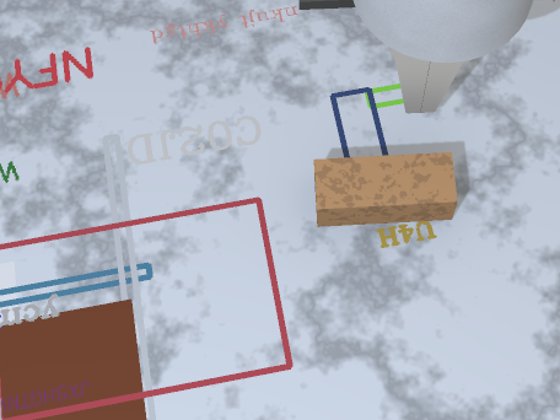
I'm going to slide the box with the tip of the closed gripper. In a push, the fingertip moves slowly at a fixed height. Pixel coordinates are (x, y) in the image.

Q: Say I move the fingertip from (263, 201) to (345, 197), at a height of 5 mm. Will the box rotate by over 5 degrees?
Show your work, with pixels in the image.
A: In the image, it goes mostly right.
The center of mass is at (383, 189). Projected to the push's height, it's at (383, 194).
The push's line passes through the center of mass.
Pushing right, through the center of mass, slides it with almost no turn.
Answer: No.
